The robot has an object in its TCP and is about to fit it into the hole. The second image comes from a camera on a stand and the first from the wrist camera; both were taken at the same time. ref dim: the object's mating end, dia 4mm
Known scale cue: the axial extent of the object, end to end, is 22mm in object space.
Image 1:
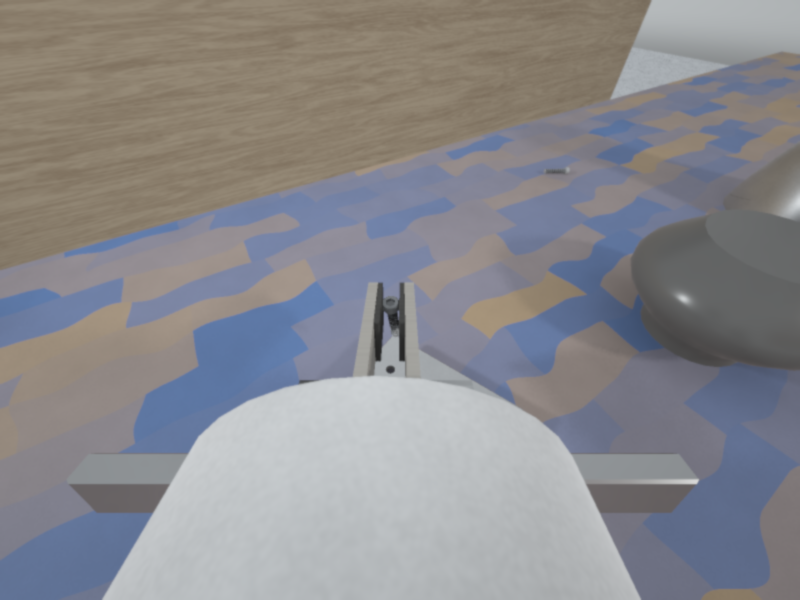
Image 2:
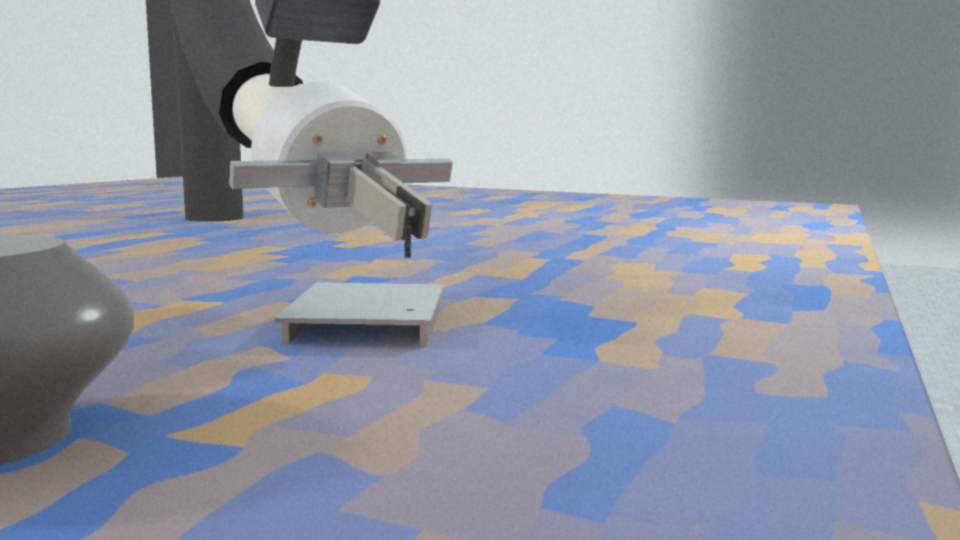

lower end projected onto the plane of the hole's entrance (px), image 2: (407, 311)
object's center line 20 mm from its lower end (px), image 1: (390, 305)
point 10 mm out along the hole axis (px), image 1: (389, 357)
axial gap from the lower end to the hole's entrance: 24 mm
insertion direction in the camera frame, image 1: [0.00, 0.68, 0.74]
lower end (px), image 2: (407, 258)
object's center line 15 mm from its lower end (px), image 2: (407, 224)
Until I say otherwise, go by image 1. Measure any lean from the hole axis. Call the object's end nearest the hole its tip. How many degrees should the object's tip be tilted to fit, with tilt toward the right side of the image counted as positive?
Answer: -5.0°
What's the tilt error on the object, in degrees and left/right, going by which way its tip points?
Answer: 5.0° right
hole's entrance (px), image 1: (390, 369)
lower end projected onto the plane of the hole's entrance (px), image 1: (396, 364)
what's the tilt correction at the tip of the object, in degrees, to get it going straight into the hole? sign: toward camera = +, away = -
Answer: +6.9°
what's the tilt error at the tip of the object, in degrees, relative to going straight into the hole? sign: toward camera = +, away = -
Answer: -6.9°
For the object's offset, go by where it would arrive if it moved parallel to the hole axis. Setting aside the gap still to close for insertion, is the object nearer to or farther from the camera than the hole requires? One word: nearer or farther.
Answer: farther
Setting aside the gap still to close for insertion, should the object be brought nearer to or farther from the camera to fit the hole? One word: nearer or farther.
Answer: nearer
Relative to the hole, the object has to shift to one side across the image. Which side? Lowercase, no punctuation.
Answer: left
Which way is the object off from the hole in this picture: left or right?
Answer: right
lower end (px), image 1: (396, 333)
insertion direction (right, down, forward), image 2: [-0.01, 0.98, 0.18]
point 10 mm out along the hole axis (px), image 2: (410, 288)
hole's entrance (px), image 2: (410, 309)
